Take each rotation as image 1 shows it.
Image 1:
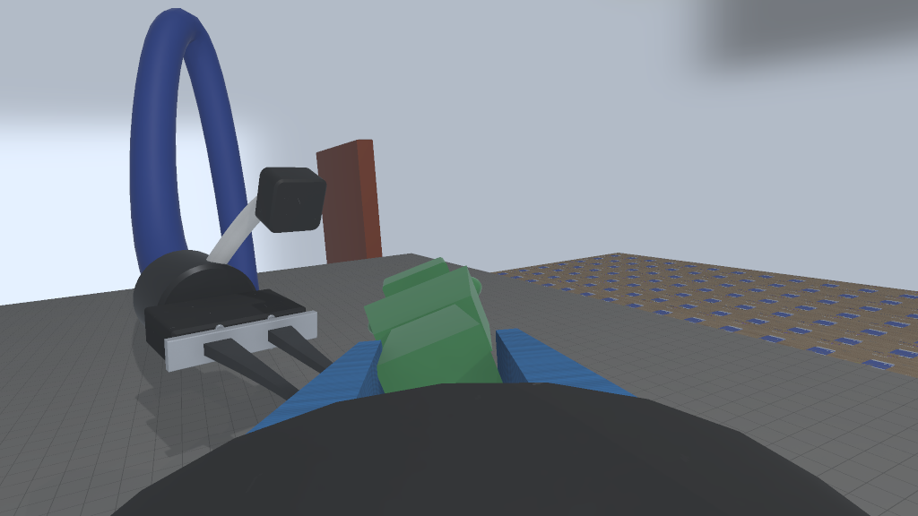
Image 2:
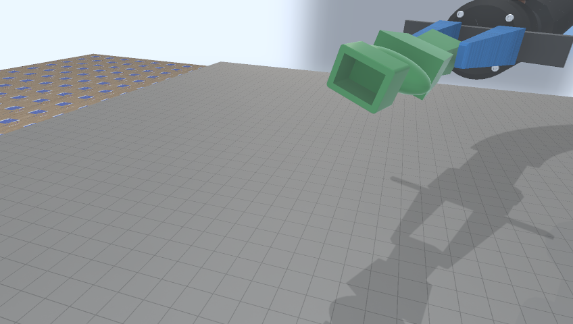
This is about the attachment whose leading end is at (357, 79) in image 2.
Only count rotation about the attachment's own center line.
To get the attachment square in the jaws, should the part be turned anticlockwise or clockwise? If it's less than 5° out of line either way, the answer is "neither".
clockwise
